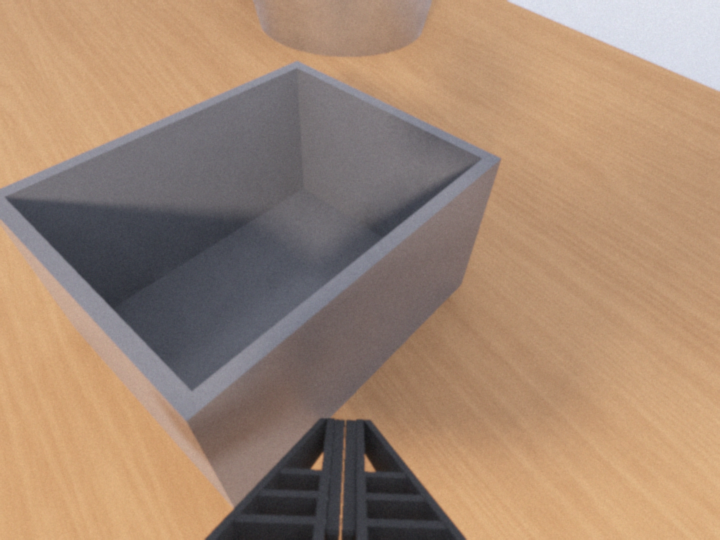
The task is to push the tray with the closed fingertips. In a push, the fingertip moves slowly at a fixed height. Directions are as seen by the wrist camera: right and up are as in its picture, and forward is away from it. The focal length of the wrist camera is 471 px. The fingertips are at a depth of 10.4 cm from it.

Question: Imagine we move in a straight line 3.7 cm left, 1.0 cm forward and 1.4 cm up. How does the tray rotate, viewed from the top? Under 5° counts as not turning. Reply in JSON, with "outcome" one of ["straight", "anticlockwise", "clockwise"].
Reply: {"outcome": "clockwise"}

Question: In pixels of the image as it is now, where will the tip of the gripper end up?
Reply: (193, 362)
